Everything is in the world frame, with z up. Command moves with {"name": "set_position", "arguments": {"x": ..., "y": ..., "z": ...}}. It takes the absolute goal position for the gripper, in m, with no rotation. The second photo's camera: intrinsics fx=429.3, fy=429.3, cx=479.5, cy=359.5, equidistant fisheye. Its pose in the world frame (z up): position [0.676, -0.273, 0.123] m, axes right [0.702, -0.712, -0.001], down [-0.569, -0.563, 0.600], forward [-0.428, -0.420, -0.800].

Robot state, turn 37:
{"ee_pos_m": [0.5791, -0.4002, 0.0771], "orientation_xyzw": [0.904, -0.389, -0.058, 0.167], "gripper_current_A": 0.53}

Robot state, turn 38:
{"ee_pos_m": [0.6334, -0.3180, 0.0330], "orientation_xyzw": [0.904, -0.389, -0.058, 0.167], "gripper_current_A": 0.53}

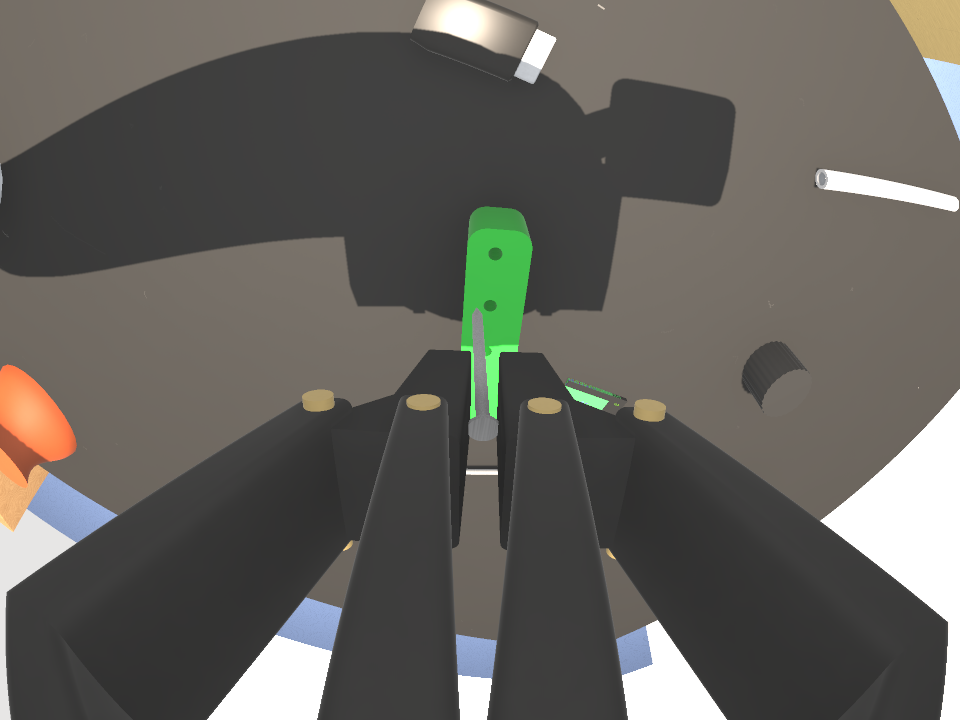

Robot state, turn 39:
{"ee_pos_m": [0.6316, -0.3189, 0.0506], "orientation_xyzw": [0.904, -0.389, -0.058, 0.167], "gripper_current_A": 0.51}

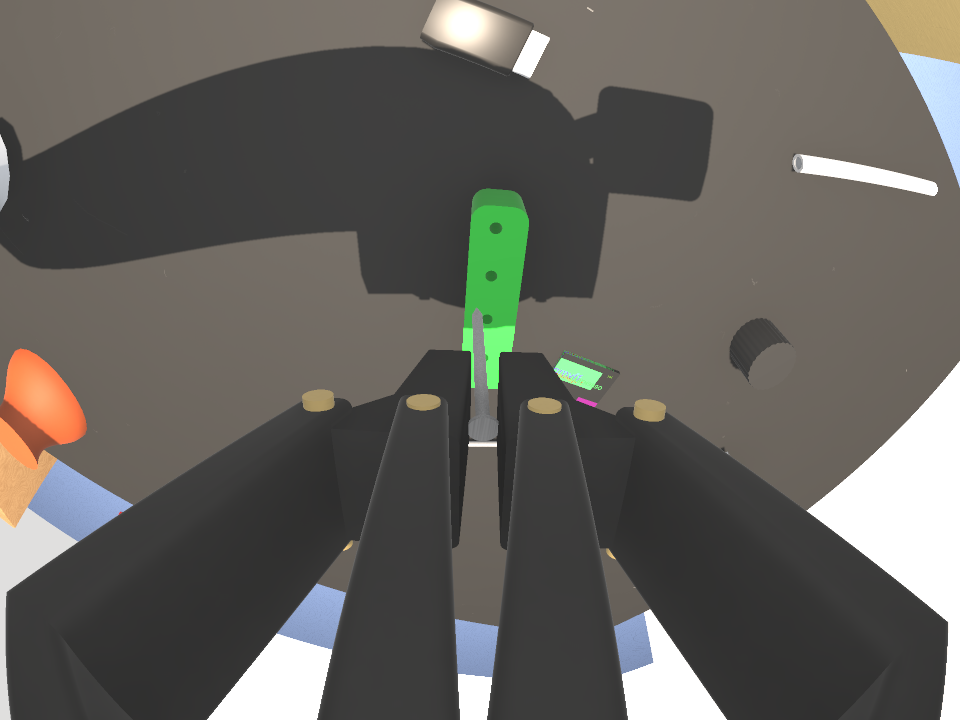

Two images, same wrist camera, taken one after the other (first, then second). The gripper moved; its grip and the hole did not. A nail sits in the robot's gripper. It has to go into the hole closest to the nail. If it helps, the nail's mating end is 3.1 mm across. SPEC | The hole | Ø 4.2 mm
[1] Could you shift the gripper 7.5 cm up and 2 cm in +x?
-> {"name": "set_position", "arguments": {"x": 0.6516, "y": -0.3189, "z": 0.1256}}
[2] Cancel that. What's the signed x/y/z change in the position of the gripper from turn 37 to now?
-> [0.0525, 0.0813, -0.0265]
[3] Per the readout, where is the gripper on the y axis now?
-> -0.3189 m
